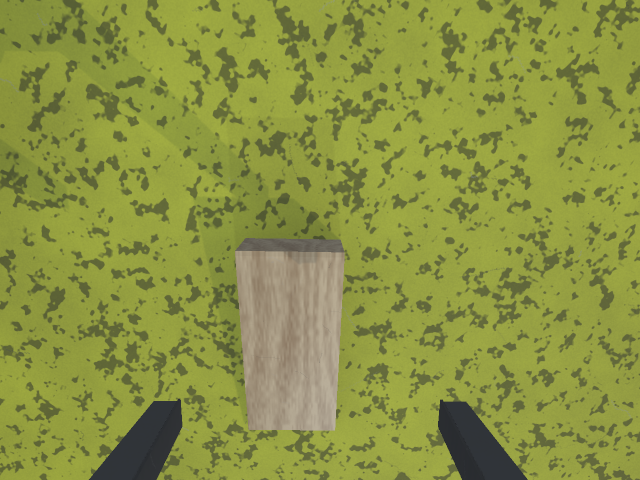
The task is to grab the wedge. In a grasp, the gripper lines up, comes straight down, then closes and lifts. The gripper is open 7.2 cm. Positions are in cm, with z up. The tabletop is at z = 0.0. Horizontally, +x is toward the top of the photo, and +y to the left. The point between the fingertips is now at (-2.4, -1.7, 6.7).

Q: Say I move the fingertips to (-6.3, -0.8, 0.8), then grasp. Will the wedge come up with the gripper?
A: No.
